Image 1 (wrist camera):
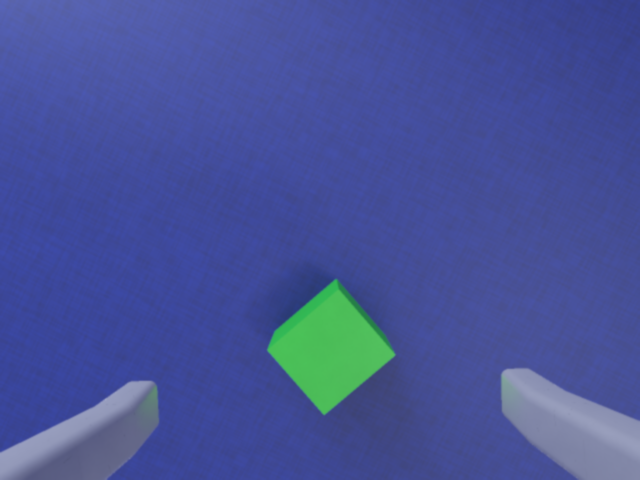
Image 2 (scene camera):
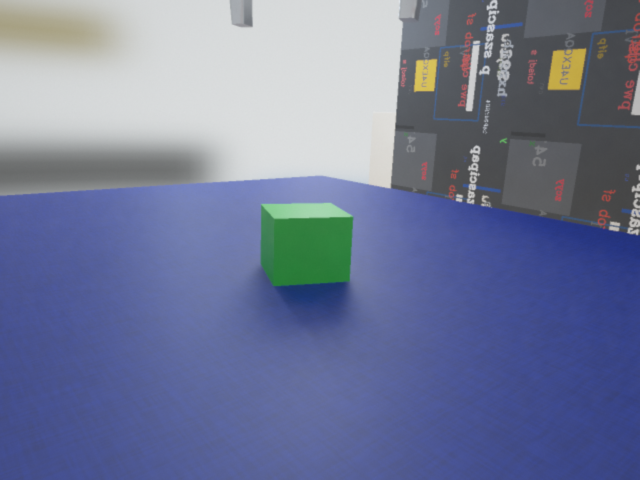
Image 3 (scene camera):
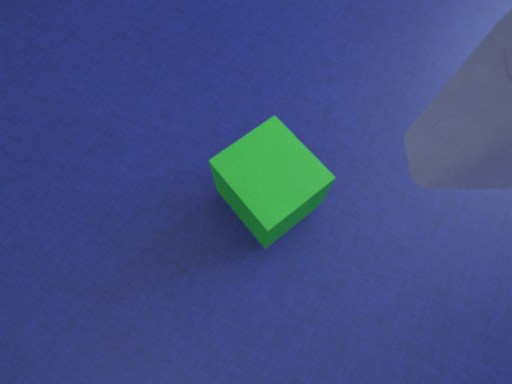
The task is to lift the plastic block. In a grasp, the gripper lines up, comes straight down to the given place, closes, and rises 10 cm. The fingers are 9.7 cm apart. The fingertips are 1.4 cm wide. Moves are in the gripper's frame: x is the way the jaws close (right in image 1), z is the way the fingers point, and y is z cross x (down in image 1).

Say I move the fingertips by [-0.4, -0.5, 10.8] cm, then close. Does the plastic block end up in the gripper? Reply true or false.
false

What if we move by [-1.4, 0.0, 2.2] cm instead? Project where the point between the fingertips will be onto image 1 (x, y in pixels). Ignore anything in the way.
[284, 375]

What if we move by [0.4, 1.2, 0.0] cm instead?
[343, 441]

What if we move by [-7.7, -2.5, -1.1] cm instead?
[27, 331]

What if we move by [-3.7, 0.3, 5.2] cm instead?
[232, 359]

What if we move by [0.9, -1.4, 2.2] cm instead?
[355, 331]

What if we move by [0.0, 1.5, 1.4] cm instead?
[330, 429]

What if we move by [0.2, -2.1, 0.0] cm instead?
[332, 325]

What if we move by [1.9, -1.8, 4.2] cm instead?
[378, 306]
